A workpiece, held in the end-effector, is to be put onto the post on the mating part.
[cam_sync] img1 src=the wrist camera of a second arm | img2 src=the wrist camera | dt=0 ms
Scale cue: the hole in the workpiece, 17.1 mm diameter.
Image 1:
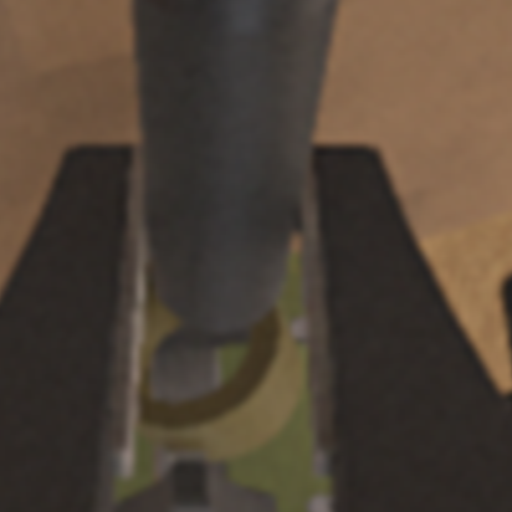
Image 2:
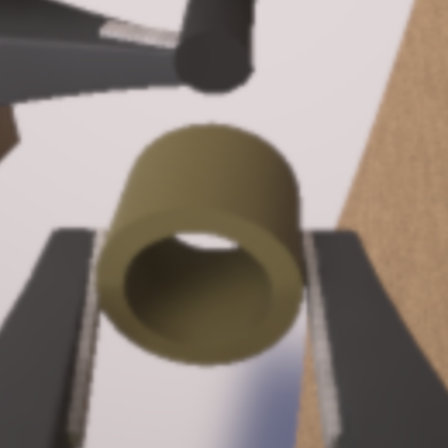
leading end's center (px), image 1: (176, 332)
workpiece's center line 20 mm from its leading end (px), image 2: (198, 288)
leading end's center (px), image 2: (212, 198)
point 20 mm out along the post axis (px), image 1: (214, 332)
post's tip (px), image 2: (212, 64)
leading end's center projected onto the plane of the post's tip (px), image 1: (173, 248)
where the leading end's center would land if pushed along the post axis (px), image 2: (227, 85)
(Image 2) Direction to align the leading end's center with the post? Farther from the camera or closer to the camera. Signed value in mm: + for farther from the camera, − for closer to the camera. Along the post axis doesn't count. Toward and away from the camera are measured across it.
-3.8
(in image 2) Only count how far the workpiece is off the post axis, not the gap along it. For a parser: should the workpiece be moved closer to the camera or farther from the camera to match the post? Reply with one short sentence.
It should be moved closer to the camera.
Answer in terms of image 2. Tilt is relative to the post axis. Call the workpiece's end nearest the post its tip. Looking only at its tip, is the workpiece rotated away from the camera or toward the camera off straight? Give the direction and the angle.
Away from the camera, 11.6°
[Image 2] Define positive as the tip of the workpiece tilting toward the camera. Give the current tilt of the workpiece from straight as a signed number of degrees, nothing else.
-11.6
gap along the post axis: 27.3 mm
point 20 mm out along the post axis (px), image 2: (199, 141)
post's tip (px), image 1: (218, 270)
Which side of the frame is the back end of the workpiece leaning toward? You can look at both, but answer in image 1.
Right
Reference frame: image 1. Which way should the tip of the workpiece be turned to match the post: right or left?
Right
